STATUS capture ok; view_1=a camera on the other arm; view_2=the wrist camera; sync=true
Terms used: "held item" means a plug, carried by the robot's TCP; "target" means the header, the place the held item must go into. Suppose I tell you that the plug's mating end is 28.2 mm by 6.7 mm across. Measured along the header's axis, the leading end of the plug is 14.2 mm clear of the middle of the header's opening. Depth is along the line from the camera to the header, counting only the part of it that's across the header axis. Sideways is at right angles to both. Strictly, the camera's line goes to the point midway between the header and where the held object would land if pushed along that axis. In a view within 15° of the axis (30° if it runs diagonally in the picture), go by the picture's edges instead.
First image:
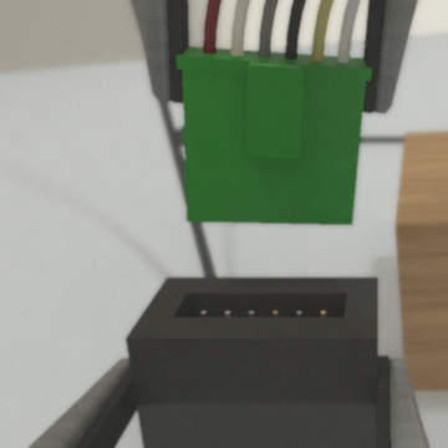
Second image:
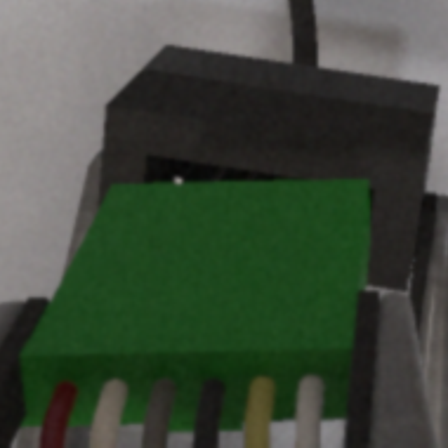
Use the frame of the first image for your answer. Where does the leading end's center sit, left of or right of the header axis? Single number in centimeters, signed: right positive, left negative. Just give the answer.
0.3
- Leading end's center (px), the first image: (272, 215)
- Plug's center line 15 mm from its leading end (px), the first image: (274, 136)
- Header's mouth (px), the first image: (262, 304)
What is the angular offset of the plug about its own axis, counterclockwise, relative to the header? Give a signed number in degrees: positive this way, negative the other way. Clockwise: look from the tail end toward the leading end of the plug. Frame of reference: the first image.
7.9
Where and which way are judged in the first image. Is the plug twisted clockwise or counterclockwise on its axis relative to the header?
Counterclockwise
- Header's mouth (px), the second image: (256, 199)
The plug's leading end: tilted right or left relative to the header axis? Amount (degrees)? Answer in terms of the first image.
Left, 4.8°
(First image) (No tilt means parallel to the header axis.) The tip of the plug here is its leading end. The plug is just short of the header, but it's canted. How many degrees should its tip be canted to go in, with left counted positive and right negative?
-4.8°
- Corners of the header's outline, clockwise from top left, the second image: (146, 154), (374, 189), (367, 244), (141, 209)
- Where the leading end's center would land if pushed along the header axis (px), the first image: (276, 285)
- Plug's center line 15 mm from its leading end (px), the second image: (218, 290)
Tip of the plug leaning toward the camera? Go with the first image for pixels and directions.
No
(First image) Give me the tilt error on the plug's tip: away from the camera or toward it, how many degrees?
Away from the camera, 4.8°
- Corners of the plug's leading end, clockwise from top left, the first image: (193, 204), (349, 208), (352, 226), (186, 223)
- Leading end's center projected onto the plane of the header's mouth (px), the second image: (272, 153)
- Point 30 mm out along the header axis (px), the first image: (250, 141)
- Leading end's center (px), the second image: (243, 207)
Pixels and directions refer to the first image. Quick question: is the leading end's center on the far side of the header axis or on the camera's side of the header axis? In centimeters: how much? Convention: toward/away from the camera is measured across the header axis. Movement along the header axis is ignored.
Far side, 0.6 cm
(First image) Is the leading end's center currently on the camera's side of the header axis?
No
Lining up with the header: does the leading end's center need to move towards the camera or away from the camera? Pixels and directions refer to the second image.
Away
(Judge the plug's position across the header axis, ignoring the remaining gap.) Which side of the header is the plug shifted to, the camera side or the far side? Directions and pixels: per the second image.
The camera side, 6 mm.
